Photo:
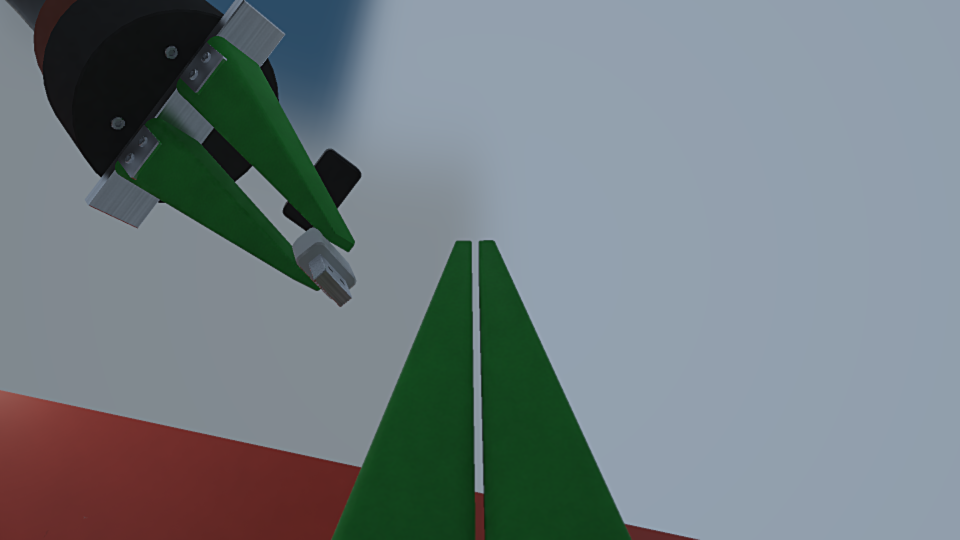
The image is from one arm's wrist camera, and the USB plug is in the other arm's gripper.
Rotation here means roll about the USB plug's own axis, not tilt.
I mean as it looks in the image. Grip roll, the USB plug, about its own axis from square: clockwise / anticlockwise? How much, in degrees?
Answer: Clockwise, 13°
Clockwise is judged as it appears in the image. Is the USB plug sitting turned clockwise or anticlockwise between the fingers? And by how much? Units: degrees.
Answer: Clockwise, 13°
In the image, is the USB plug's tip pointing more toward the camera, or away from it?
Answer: Toward
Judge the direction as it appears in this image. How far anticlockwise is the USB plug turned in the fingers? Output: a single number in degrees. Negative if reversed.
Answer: -13
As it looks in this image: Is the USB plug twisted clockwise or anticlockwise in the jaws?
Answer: Clockwise
